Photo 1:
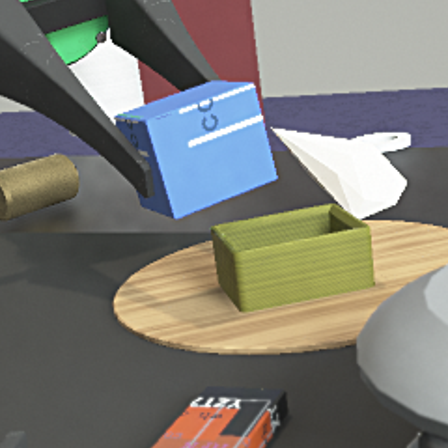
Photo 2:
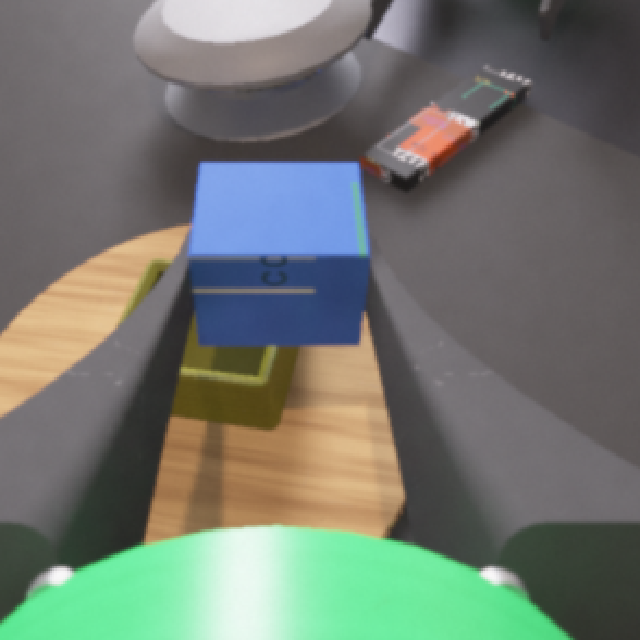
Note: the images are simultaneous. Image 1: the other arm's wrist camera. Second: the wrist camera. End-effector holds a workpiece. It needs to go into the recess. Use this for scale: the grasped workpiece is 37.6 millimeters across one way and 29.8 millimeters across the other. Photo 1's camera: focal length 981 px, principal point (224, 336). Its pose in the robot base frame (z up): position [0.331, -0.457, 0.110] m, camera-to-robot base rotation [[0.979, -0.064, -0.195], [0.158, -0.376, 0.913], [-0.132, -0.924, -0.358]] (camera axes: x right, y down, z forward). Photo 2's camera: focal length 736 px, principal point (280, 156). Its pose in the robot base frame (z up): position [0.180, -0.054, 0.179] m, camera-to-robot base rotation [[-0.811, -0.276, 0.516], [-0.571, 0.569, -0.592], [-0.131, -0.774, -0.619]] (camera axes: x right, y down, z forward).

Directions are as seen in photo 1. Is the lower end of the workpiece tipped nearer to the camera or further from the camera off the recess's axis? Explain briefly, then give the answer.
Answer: If it were straight, the workpiece would be seen about 77° from end-on
It's seen about 76° from end-on
Its tail end leans 77 - 76 = 1° nearer to the camera, so its lower end points further from the camera
=> Further
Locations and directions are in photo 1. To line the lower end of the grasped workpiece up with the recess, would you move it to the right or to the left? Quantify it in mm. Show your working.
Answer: Lower end at (208, 194), recess at (287, 226)
Gap along the axis ≈ 14.9 mm
Pushed straight in, it lands at (214, 237)
Its miss has a component of 73.6 px to the left
Scale that way ≈ 2.97 px/mm
Offset = 73.6 / 2.97 = 24.8 mm
=> Right, 24.8 mm
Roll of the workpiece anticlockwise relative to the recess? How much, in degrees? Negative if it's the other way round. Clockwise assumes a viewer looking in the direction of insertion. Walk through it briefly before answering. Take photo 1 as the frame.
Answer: Across its lower end, its midline runs from (159, 213) to (255, 175)
Matched to the recess, that would run from (155, 211) to (260, 177)
So it's rolled about 14° anticlockwise
=> 14
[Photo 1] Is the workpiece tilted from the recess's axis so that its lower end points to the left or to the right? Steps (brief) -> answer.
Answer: Lower end at (208, 194)
30 mm back along its center line: (183, 105)
If it were straight, that would be at (195, 102)
The difference has a component of 12.2 px to the left
At about 3.12 px/mm, that's 12.2 / 3.12 = 3.9 mm
Its tail end leans asin(3.9 / 30) = 7° that way, so its lower end points to the right
=> Right
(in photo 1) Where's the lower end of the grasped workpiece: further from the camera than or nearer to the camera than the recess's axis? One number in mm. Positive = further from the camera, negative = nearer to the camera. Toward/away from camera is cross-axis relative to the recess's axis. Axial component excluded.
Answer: -2.1
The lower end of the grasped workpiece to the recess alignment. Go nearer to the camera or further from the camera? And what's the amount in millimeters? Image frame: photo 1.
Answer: Further, 2.1 mm
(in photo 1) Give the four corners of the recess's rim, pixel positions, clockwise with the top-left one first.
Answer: (220, 226), (328, 206), (358, 226), (241, 248)
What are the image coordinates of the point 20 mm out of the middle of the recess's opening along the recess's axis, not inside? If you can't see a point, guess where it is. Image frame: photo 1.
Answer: (280, 167)
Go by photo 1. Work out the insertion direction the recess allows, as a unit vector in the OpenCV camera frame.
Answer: [0.13, 0.92, 0.36]
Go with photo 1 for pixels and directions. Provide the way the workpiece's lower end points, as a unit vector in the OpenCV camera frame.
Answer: [0.26, 0.89, 0.38]
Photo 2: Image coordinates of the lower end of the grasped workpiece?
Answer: (279, 297)
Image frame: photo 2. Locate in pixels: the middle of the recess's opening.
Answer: (202, 315)
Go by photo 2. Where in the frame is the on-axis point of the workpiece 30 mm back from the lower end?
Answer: (279, 211)
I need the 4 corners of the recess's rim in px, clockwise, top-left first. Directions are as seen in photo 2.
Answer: (157, 266), (285, 278), (256, 372), (114, 354)
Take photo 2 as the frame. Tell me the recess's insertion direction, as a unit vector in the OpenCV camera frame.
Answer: [0.13, 0.77, 0.62]
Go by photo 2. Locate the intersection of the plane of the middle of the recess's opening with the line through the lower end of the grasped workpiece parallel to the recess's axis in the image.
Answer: (287, 334)
